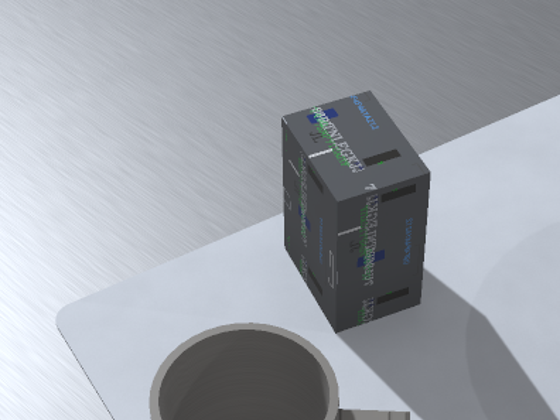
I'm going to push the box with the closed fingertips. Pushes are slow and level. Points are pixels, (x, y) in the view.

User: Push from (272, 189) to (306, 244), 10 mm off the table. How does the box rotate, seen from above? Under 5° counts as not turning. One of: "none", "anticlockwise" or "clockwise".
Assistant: anticlockwise

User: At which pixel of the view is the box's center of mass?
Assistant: (352, 212)
